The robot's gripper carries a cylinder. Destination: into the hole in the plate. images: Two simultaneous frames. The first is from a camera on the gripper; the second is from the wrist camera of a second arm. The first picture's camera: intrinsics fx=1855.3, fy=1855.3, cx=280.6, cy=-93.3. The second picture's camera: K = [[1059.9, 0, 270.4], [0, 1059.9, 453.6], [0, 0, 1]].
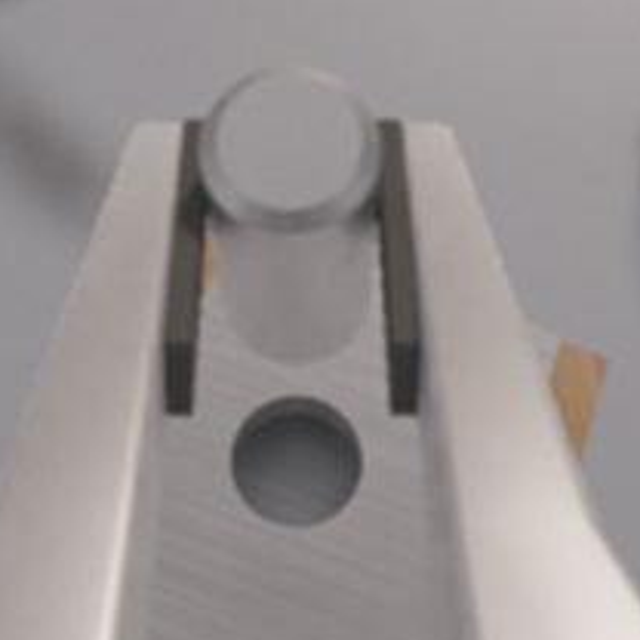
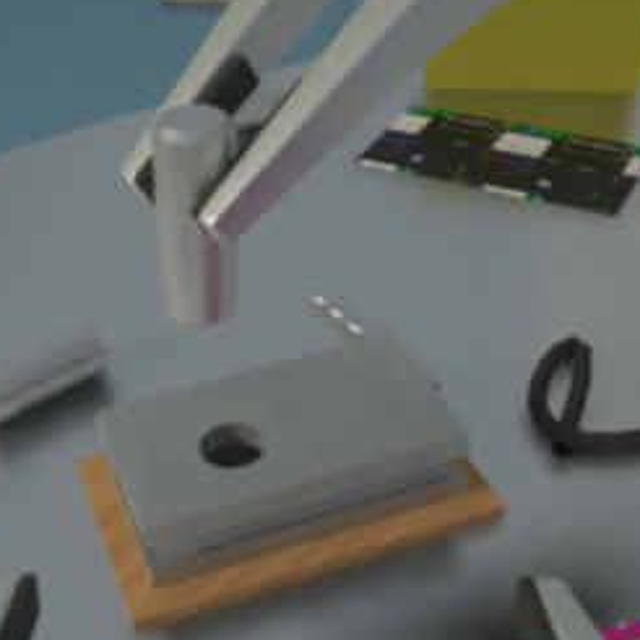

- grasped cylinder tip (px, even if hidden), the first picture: [296, 294]
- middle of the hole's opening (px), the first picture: [296, 460]
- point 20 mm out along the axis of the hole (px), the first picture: [297, 406]
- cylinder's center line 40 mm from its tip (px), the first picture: [289, 150]
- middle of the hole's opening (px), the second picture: [233, 445]
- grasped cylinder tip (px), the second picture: [200, 310]
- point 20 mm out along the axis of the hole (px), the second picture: [226, 379]
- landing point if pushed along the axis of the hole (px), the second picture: [217, 454]
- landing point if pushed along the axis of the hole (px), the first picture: [295, 422]
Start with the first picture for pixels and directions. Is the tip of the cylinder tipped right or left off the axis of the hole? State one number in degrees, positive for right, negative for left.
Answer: 1
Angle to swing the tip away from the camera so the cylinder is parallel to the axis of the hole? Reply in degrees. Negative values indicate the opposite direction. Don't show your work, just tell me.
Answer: -4
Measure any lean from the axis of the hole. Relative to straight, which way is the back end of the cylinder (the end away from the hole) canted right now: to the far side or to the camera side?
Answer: Camera side
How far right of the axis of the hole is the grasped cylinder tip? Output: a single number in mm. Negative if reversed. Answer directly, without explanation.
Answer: -0.1
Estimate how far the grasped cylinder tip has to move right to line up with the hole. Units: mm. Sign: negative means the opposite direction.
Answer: 0.1
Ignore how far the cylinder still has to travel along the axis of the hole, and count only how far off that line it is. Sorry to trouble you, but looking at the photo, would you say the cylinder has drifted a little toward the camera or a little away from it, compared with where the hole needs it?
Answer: away
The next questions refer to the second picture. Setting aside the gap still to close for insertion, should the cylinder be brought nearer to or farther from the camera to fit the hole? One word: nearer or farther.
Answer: farther
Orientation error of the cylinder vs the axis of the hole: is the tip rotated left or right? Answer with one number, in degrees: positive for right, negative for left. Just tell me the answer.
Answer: -4
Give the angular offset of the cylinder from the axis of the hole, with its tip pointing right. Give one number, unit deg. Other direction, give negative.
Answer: -4
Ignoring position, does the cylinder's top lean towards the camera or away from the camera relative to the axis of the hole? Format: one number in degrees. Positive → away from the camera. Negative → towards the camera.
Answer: 1
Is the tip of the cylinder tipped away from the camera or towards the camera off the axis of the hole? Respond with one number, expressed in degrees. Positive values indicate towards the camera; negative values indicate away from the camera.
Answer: 1
